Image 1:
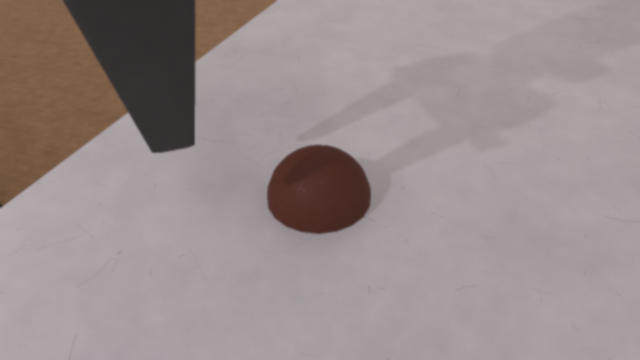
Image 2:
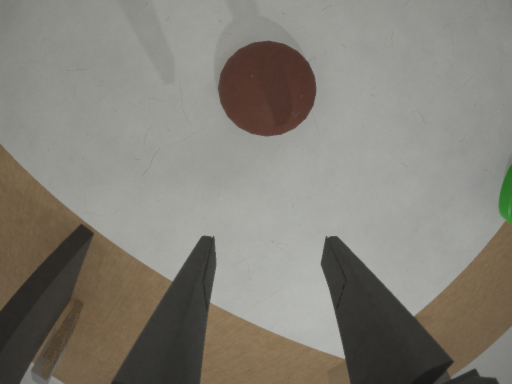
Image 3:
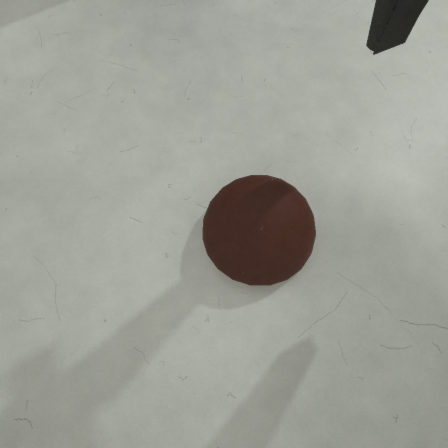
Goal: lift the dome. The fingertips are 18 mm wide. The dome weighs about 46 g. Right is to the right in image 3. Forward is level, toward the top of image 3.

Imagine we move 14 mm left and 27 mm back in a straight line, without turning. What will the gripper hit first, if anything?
Nothing
